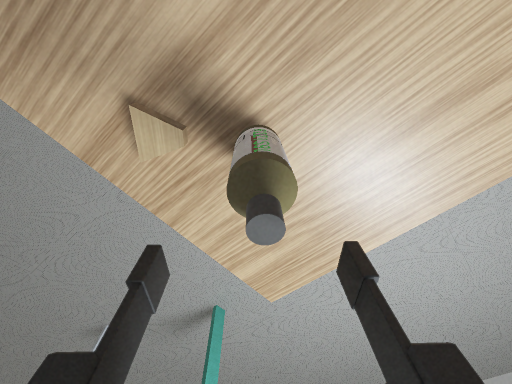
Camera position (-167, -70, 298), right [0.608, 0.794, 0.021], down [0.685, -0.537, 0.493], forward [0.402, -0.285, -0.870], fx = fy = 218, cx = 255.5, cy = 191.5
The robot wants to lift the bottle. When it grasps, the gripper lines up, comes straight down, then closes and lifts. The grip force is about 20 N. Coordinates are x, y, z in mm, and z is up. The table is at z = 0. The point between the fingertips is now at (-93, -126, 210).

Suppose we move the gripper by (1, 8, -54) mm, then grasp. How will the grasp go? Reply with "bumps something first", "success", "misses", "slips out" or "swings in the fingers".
success

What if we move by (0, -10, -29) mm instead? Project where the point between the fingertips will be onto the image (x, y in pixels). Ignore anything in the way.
(241, 233)

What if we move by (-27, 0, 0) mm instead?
(221, 229)
